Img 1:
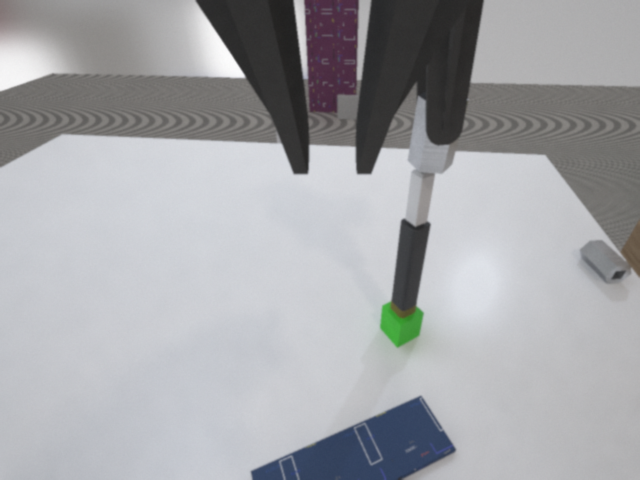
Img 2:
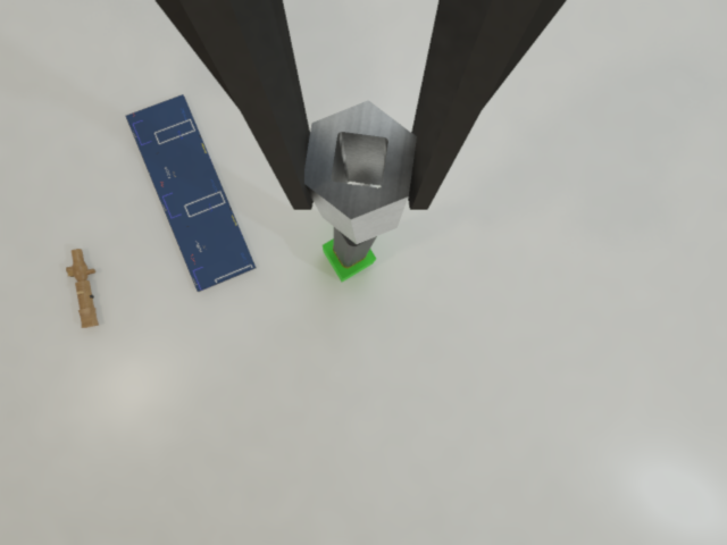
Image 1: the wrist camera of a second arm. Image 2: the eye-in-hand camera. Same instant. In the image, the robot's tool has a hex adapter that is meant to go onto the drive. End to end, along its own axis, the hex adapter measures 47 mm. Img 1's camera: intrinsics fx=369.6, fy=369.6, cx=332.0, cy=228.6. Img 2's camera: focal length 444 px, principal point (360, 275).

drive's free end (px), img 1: (423, 170)
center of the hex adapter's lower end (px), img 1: (429, 163)
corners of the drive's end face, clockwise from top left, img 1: (413, 169), (424, 166), (434, 171), (422, 175)
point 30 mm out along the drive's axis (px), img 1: (429, 130)
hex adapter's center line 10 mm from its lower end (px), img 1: (432, 150)
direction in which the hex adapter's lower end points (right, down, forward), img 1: [-0.01, 0.75, 0.66]
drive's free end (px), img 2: (364, 197)
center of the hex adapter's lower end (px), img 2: (362, 201)
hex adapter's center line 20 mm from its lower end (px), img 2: (361, 187)
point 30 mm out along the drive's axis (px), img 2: (371, 172)
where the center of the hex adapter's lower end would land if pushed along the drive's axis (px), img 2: (361, 206)
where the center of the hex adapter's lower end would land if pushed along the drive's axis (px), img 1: (428, 171)
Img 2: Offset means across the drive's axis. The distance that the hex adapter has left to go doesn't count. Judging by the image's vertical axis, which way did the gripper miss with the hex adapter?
Down
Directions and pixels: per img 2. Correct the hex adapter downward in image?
No
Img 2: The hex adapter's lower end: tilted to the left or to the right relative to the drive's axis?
right
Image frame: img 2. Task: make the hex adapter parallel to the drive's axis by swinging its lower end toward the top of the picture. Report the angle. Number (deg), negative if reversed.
-1.4
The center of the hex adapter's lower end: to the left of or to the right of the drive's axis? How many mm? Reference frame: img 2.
1.1 mm left
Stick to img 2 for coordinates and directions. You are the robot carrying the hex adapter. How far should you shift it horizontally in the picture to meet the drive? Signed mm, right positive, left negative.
+1.1 mm
